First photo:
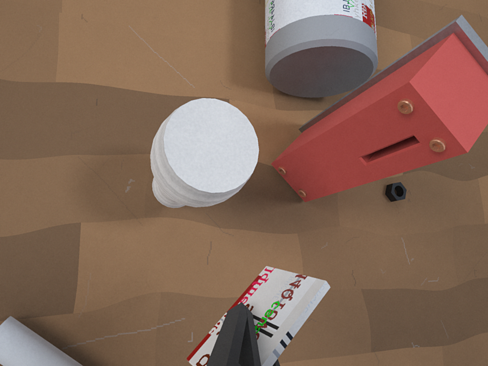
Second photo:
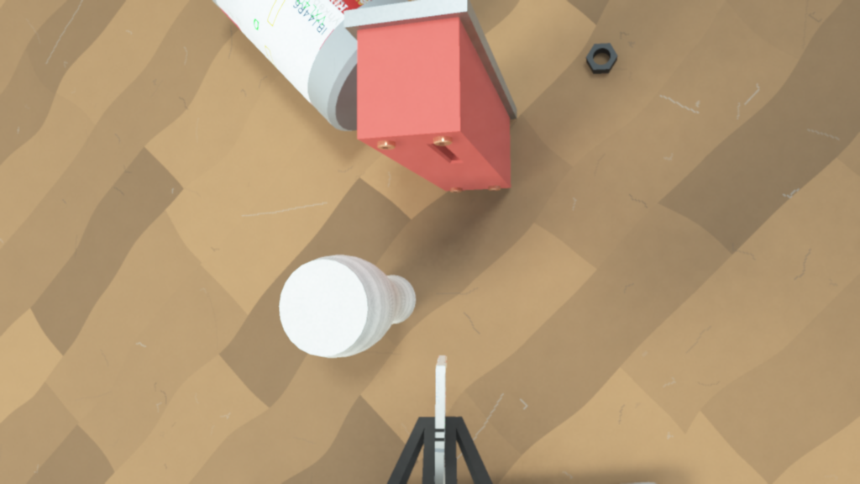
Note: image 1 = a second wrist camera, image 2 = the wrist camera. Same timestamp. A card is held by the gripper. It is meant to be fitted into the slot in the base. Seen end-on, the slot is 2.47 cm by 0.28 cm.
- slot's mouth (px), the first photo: (387, 151)
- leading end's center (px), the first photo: (295, 275)
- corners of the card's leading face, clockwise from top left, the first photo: (266, 265), (326, 280), (330, 286), (270, 270)
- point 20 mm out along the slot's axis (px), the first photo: (354, 191)
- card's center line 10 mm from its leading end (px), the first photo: (271, 304)
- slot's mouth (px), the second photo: (446, 154)
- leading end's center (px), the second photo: (441, 360)
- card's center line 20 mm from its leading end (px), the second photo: (440, 439)
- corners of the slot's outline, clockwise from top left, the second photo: (429, 144), (440, 143), (461, 162), (451, 162)
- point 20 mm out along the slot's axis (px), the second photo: (447, 226)
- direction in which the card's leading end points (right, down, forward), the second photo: [0.01, -1.00, 0.10]
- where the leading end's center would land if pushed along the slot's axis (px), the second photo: (439, 149)
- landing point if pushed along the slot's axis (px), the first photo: (401, 145)
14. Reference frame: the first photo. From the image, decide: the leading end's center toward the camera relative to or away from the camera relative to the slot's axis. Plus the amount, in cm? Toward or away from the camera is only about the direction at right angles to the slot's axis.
0.62 cm toward
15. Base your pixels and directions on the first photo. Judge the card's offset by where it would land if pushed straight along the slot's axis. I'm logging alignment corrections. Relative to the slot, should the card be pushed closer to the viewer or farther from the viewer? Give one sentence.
It should be pushed farther from the viewer.
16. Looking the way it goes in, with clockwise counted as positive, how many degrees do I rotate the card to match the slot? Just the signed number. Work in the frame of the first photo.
-13
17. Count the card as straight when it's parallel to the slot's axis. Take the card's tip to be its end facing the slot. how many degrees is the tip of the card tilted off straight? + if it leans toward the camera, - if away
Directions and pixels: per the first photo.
-2°
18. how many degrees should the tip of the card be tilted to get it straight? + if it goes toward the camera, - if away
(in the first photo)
+2°
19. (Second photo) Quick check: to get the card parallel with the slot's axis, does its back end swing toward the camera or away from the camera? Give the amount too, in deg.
2° away
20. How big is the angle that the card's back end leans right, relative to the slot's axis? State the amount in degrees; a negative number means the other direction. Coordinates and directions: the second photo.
-1
